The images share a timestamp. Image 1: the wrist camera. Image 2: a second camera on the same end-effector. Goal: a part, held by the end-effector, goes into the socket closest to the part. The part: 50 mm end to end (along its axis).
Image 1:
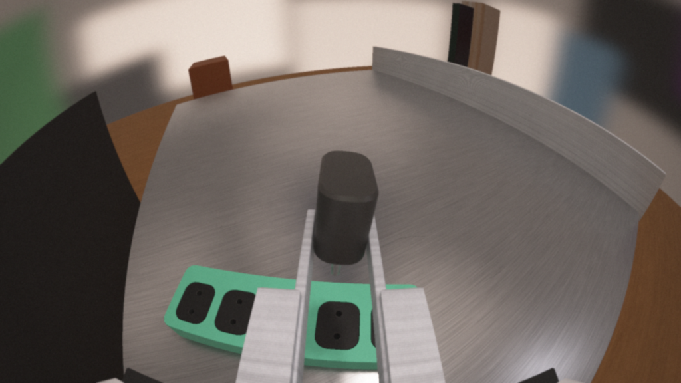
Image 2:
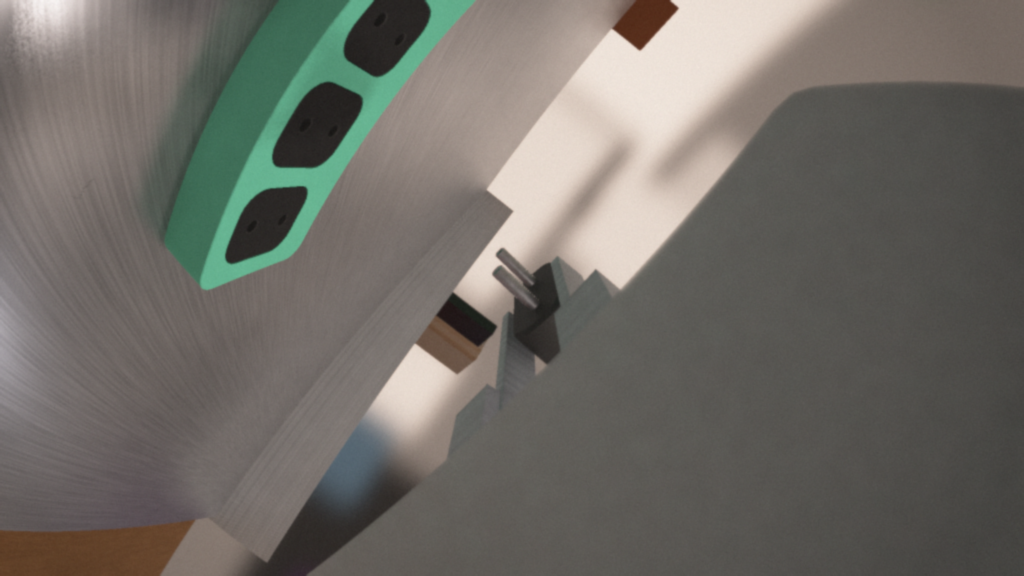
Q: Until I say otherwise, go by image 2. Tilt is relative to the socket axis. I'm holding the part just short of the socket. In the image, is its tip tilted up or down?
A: Up
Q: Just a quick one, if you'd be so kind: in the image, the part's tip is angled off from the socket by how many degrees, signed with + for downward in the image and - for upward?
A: -4.9°
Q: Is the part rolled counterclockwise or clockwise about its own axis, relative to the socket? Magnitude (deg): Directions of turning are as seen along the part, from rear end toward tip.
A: Counterclockwise, 3.9°
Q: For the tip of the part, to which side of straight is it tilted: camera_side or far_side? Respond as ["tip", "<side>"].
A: ["tip", "camera_side"]
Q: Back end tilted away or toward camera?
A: away
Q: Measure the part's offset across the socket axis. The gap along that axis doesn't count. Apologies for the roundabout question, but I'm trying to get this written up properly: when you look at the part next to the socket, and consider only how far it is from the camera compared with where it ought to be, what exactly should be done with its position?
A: Move it closer to the camera
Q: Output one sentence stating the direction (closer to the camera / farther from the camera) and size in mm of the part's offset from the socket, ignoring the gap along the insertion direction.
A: The part is 5 mm farther from the camera.
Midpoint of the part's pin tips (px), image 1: (335, 258)
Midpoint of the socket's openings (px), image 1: (337, 324)
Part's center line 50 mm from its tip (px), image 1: (347, 170)
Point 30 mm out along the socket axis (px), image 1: (337, 307)
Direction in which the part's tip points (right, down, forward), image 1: [-0.11, 0.84, 0.52]
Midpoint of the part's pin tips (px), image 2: (497, 259)
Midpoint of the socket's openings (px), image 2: (320, 128)
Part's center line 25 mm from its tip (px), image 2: (549, 308)
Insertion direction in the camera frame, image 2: [-0.78, -0.61, -0.14]
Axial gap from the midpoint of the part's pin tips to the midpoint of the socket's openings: 75 mm
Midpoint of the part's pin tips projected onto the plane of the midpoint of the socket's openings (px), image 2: (329, 128)
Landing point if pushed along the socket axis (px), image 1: (337, 318)
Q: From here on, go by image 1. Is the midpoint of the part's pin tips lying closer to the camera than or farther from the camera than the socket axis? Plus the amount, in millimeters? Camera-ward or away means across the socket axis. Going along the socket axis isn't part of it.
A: Farther, 5 mm
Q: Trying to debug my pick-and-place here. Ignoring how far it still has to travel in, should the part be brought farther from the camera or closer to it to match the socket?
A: Closer
